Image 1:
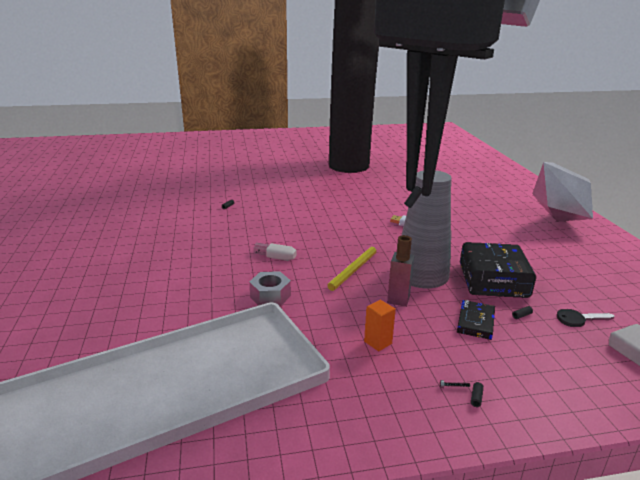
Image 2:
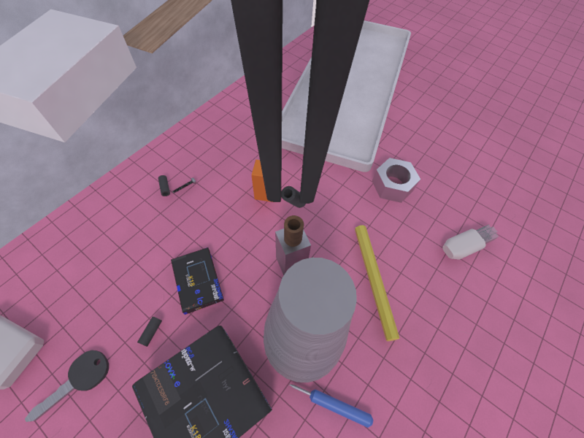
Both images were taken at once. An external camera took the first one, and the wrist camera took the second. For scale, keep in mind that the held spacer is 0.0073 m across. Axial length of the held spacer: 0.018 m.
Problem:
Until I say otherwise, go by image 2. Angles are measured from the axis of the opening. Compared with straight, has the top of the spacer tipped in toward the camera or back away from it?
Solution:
It has tipped 23 degrees in toward the camera.
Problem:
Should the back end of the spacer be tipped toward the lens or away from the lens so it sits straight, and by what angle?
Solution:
Away from the lens, 23°
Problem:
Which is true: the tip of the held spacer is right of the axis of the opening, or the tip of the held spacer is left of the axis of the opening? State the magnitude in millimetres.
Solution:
Right, 2.2 mm
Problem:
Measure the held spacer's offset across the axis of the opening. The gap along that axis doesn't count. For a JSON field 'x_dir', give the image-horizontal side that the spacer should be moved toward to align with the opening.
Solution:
left
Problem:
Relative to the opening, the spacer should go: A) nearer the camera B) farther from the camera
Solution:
B
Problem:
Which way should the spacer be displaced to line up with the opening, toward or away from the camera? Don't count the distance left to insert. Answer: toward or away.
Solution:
away
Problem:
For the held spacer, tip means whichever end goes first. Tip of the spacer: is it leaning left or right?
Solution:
Right.
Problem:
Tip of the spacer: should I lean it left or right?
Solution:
Left.
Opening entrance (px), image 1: (404, 238)
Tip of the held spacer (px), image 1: (407, 205)
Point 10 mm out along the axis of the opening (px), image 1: (405, 227)
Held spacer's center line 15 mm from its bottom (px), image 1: (417, 191)
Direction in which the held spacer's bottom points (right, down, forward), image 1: [-0.51, 0.78, 0.37]
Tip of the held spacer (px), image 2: (300, 200)
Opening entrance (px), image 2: (294, 223)
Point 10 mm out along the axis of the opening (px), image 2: (294, 215)
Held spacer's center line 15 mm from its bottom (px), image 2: (290, 194)
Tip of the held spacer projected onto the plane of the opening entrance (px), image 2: (297, 227)
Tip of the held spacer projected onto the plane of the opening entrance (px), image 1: (404, 236)
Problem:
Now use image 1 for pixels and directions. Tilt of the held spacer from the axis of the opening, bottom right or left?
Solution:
Left
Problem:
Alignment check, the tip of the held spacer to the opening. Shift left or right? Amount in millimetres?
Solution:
Right, 0.6 mm
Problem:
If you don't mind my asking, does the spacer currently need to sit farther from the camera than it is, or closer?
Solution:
closer
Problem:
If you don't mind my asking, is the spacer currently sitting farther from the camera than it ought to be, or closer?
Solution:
farther
